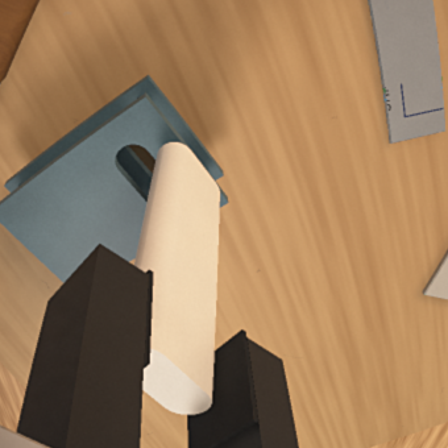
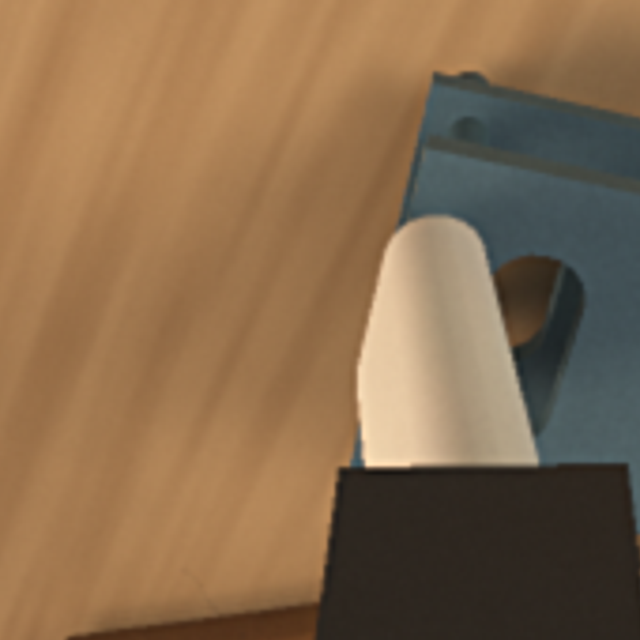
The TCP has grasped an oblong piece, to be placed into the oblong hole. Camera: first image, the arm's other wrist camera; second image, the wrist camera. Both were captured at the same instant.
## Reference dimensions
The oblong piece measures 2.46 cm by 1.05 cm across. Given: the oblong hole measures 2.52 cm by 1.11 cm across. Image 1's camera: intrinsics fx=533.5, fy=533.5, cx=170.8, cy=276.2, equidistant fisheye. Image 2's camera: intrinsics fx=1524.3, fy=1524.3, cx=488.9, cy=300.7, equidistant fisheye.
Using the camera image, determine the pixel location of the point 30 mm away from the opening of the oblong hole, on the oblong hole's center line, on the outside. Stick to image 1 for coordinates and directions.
[143, 233]
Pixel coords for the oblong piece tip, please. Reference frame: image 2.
[419, 319]
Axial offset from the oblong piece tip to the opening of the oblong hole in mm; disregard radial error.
4.6 mm
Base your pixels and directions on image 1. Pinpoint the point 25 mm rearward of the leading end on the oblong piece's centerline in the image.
[183, 228]
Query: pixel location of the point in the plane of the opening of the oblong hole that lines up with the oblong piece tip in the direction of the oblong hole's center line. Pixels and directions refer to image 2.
[421, 298]
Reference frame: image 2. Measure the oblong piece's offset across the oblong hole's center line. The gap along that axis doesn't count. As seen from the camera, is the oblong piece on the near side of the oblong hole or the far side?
near
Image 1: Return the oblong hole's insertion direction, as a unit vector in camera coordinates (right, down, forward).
[0.00, -0.63, 0.78]
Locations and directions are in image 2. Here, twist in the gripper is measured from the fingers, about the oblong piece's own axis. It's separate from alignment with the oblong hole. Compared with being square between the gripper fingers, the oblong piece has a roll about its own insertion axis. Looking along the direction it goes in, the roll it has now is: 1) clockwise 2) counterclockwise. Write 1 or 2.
1
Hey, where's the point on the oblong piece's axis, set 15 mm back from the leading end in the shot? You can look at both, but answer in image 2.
[432, 398]
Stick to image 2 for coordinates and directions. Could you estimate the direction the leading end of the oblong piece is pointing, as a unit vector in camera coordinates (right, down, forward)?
[-0.12, -0.50, 0.86]
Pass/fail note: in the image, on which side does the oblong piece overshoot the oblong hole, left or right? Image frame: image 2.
Left
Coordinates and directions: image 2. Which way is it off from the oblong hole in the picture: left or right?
Left
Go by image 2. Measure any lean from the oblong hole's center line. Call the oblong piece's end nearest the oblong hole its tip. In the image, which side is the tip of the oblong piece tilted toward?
Left
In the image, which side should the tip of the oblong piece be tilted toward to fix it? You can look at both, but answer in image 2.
Right
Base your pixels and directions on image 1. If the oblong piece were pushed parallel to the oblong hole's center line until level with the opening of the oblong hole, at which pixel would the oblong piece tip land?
[188, 168]
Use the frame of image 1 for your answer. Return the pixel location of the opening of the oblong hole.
[147, 177]
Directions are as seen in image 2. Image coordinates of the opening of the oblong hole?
[518, 354]
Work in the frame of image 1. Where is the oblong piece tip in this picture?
[189, 175]
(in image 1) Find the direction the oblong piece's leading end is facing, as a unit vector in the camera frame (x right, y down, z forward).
[0.09, -0.69, 0.72]
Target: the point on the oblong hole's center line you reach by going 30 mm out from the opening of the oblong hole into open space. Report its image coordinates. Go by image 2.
[523, 523]
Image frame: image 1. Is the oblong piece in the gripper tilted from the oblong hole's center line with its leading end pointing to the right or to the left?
Right
